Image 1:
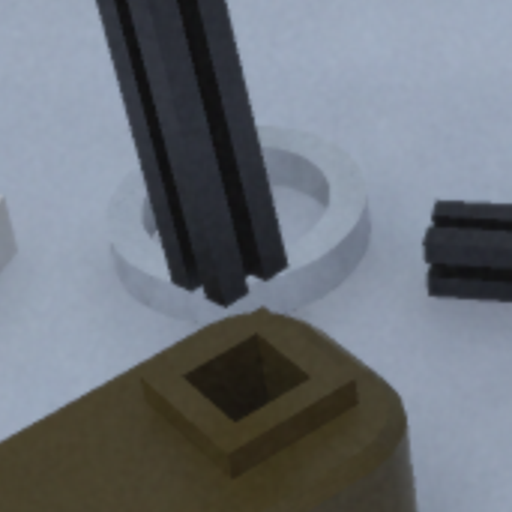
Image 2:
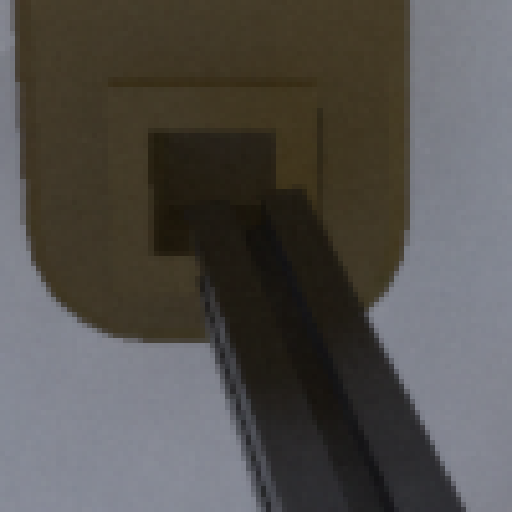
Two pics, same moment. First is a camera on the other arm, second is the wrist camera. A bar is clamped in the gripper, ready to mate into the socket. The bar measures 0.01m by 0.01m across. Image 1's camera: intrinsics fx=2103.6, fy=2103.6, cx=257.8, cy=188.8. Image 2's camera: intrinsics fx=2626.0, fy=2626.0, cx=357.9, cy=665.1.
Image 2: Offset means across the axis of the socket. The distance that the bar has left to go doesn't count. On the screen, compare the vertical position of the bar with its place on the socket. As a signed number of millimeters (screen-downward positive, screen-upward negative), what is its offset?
+2.4 mm

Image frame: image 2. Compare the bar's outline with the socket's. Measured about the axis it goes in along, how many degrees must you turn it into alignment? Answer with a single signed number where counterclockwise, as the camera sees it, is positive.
-7 degrees

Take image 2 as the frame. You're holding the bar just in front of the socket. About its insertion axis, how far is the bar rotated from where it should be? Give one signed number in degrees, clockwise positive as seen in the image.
-7°

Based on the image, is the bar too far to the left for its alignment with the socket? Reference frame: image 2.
No

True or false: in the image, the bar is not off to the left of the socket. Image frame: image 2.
True

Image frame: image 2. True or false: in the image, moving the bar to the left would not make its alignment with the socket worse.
True

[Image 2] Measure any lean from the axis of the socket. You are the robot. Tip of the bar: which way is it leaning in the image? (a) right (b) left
b

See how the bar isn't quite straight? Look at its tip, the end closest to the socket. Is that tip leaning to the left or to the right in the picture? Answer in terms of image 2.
Left
